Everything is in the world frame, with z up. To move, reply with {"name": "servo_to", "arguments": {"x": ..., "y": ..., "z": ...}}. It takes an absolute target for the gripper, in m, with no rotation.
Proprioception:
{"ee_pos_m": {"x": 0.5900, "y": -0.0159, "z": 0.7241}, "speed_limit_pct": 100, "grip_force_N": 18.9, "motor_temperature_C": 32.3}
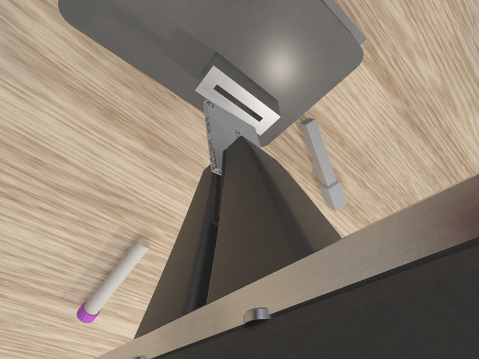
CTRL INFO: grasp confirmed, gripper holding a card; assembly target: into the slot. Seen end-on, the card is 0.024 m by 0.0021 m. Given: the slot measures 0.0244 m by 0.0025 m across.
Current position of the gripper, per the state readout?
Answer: {"x": 0.5900, "y": -0.0159, "z": 0.7241}
